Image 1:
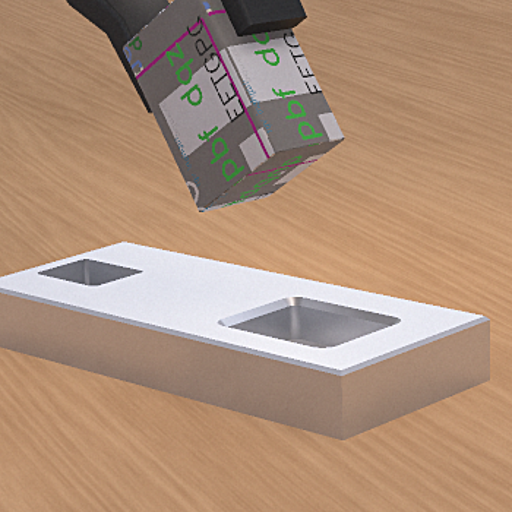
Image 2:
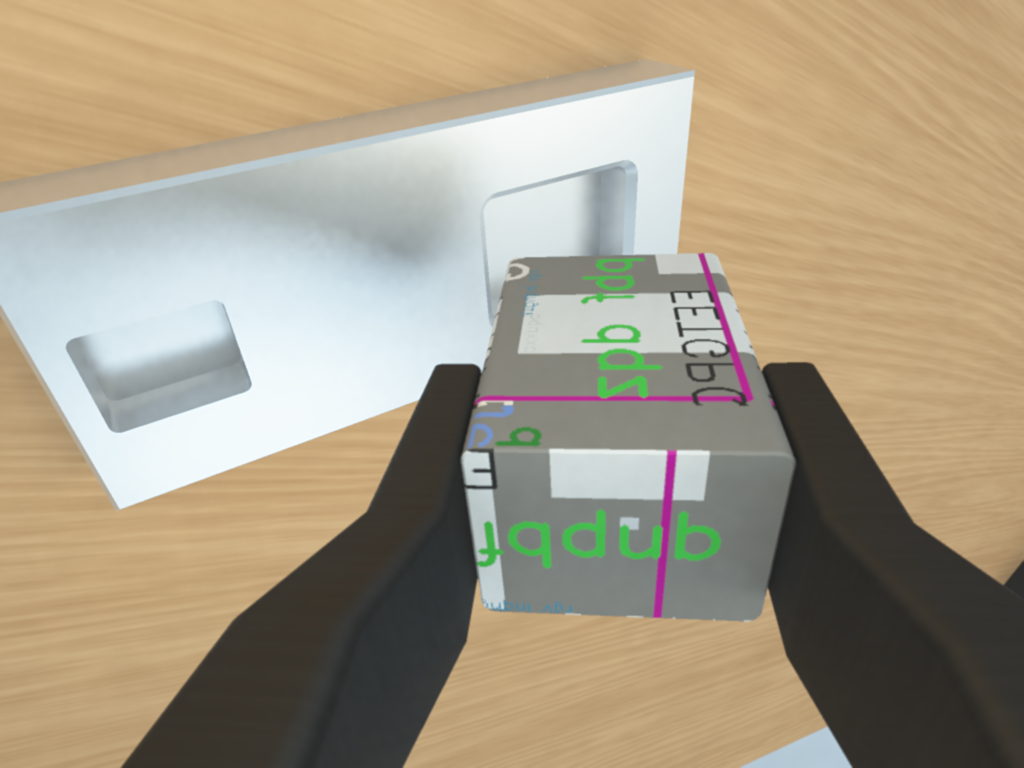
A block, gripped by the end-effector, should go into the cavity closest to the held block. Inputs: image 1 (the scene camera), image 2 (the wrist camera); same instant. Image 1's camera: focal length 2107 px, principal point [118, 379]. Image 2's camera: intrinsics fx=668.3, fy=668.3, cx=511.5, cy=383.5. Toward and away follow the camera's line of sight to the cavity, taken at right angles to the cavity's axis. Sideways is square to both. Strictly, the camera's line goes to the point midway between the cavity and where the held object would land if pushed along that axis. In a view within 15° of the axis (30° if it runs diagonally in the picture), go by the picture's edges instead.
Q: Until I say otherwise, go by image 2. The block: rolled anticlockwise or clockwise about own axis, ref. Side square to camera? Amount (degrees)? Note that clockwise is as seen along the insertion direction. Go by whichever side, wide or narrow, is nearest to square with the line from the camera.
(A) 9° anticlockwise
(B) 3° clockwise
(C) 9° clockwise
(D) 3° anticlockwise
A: B

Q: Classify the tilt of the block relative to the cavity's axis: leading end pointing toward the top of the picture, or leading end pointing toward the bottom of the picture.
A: Up

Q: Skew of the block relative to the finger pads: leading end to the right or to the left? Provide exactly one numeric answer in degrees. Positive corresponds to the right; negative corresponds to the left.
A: 0

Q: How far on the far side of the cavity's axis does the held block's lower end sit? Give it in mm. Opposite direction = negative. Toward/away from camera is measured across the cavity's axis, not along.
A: -12

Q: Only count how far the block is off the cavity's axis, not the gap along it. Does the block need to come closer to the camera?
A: No.

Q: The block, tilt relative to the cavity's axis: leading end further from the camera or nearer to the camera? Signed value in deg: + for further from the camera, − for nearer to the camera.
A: +28

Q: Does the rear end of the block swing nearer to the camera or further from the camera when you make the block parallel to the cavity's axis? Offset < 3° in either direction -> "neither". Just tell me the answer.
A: Further

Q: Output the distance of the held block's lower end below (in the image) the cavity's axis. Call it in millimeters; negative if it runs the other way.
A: +8

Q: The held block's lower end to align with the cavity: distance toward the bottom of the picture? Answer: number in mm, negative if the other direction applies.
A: -8
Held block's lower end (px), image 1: [271, 176]
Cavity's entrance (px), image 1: [308, 321]
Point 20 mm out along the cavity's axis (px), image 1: [306, 251]
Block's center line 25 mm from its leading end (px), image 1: [233, 96]
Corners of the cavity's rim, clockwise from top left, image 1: [220, 322], [293, 297], [398, 320], [324, 346]
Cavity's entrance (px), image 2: [563, 247]
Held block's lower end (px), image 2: [610, 327]
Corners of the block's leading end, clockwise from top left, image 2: [506, 256], [720, 252], [704, 390], [517, 390]
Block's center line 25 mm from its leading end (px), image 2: [614, 407]
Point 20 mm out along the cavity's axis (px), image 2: [613, 280]
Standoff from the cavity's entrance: 39 mm
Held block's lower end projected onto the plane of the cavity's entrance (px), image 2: [509, 253]
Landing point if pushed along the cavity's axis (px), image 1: [276, 310]

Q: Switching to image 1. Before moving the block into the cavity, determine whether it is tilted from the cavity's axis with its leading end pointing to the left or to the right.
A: Right

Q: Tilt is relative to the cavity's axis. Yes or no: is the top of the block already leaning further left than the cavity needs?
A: yes

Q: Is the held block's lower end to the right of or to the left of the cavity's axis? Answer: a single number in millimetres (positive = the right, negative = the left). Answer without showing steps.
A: -9
